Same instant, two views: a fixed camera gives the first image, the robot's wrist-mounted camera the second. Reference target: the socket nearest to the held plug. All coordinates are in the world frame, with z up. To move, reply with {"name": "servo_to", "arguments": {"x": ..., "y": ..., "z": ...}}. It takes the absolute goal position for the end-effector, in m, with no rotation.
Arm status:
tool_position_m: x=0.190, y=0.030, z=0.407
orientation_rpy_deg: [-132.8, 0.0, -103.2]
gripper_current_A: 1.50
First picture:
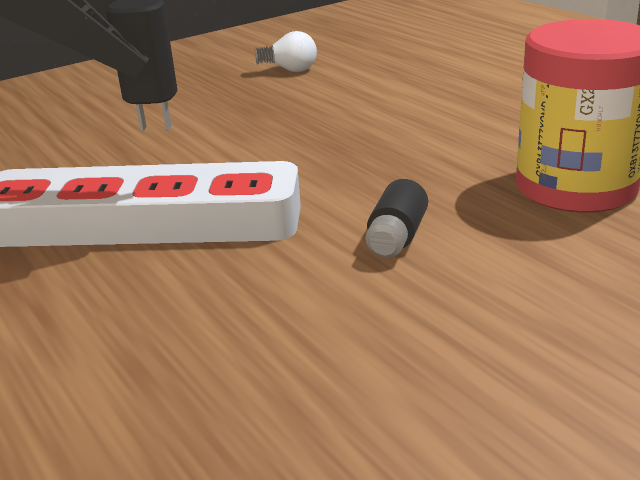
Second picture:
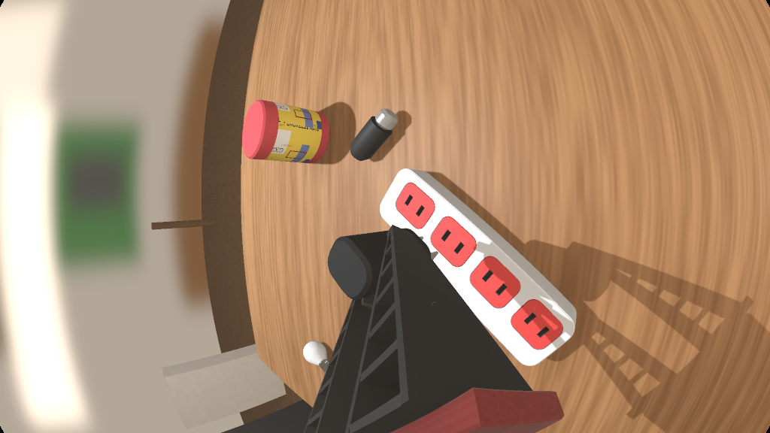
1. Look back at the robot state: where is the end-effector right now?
x=0.190, y=0.030, z=0.407
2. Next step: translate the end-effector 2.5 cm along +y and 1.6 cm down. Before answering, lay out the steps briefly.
Now at x=0.190, y=0.030, z=0.407
Move by x=0.000, y=0.025, z=-0.016
x: 0.190 + 0.000 = 0.190
y: 0.030 + 0.025 = 0.055
z: 0.407 - 0.016 = 0.391
Answer: {"name": "servo_to", "arguments": {"x": 0.190, "y": 0.055, "z": 0.391}}
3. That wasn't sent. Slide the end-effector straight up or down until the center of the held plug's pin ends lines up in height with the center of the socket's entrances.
{"name": "servo_to", "arguments": {"x": 0.190, "y": 0.030, "z": 0.376}}
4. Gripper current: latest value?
1.50 A
